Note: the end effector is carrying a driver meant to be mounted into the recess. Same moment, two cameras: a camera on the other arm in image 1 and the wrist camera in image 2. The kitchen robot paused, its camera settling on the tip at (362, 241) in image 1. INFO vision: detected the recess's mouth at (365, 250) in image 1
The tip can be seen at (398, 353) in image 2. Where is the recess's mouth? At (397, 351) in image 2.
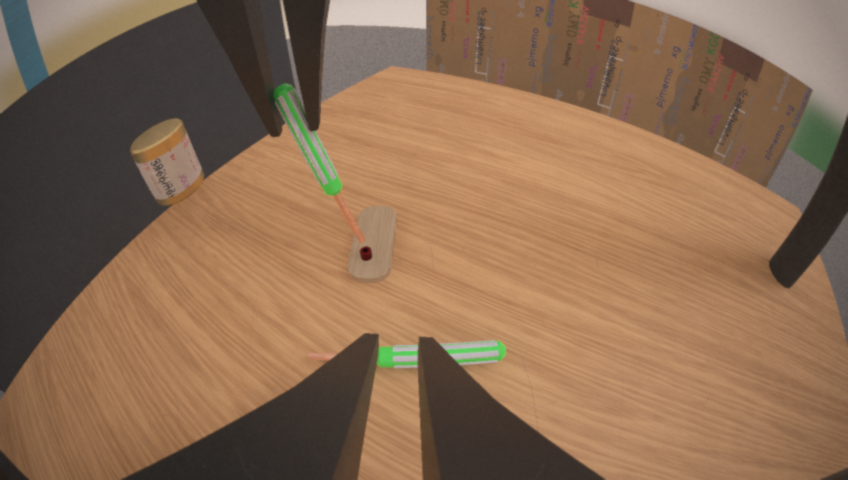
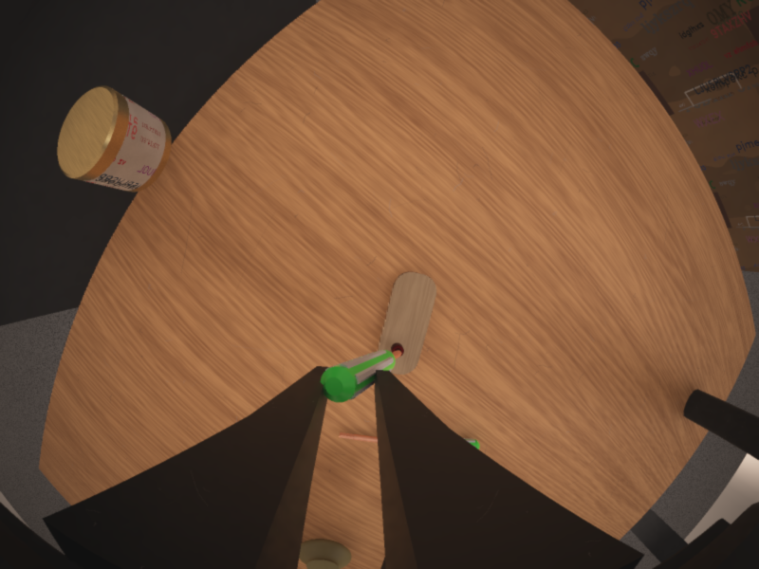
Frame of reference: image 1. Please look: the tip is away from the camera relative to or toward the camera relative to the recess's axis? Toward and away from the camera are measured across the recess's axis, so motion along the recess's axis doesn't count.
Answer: away
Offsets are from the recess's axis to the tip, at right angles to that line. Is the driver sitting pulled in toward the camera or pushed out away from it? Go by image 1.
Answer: Pushed out away from the camera, 1 mm.
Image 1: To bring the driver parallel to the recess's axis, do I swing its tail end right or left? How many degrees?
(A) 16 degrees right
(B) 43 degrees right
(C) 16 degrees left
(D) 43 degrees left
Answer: A
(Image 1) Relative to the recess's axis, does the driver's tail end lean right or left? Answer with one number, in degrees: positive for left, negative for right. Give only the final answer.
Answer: 16
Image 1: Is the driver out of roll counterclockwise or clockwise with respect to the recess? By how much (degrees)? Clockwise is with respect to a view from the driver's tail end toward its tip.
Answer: Hard to tell from this view: somewhere between 21 degrees clockwise and 17 degrees counterclockwise. I'd look again from closer, or from another side.
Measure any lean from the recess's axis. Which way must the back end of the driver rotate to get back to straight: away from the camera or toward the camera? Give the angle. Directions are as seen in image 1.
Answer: Toward the camera, 14°
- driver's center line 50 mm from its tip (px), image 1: (326, 175)
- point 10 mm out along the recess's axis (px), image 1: (363, 239)
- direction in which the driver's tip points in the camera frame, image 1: [0.33, 0.75, 0.57]
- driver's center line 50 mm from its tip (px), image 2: (379, 363)
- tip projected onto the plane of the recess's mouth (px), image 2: (397, 349)
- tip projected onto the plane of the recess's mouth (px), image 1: (364, 249)
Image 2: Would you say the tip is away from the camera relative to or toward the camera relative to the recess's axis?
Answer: toward
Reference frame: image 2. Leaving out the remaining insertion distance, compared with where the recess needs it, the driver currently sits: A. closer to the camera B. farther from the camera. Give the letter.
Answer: A
